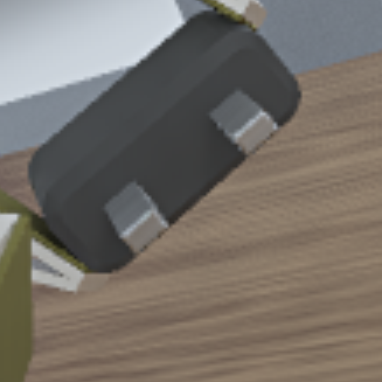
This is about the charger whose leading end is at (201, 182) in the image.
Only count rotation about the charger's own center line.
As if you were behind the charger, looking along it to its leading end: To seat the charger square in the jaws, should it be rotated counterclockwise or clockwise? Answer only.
Clockwise
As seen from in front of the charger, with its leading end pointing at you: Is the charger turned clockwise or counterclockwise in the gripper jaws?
Clockwise
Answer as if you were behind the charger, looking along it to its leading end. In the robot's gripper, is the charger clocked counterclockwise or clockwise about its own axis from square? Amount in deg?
Counterclockwise, 18 degrees
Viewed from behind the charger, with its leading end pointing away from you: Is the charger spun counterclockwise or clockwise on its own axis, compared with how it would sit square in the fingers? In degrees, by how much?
Counterclockwise, 18 degrees
